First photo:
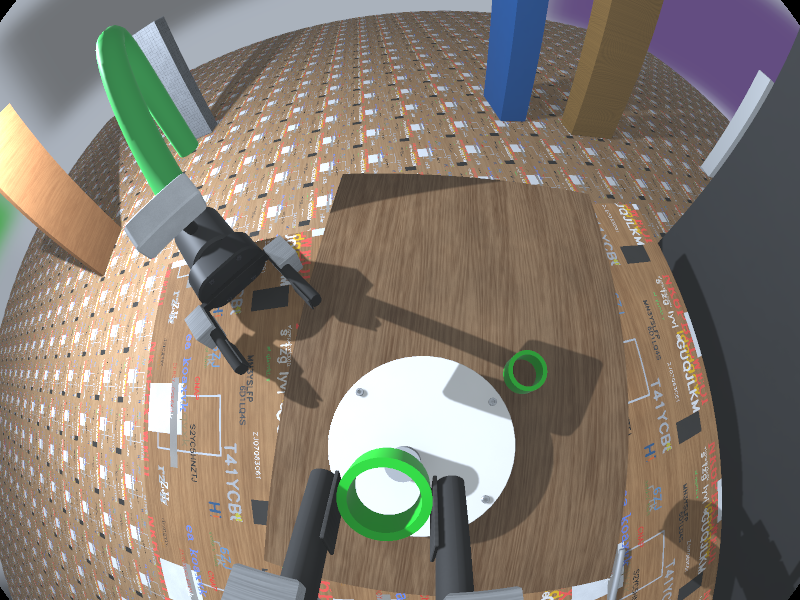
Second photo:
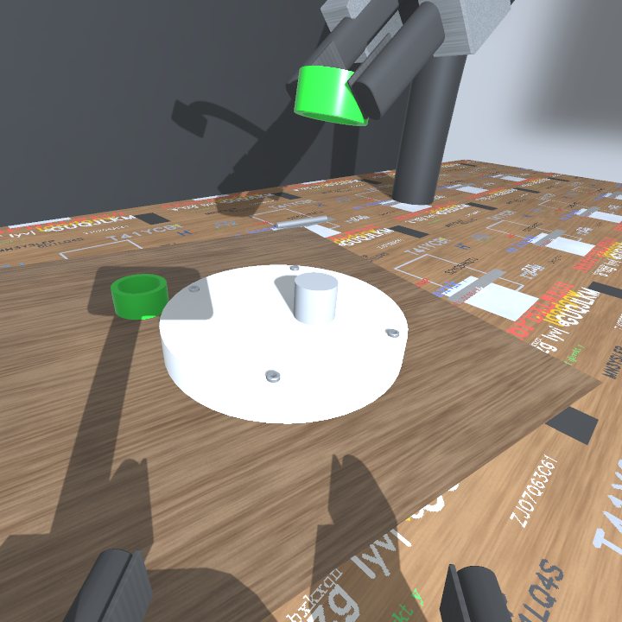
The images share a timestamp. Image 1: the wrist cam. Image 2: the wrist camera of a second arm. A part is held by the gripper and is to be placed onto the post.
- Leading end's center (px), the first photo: x=387, y=486
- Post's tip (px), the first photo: x=402, y=464
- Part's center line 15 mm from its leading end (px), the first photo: x=384, y=499
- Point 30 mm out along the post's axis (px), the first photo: x=399, y=470
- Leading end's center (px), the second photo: x=330, y=119
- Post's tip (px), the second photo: x=316, y=281
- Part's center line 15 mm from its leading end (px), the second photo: x=336, y=82
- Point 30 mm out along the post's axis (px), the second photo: x=320, y=228
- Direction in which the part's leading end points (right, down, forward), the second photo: [-0.16, 0.92, 0.36]
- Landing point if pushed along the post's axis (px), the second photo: x=318, y=281
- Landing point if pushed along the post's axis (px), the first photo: x=401, y=465
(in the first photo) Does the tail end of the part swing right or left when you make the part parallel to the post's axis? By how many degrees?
Left, 2°
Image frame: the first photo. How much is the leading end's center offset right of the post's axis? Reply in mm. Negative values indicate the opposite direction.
-0.8
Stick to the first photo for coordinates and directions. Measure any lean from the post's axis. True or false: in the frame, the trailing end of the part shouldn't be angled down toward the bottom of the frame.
True
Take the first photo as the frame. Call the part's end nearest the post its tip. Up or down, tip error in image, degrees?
Up 9°
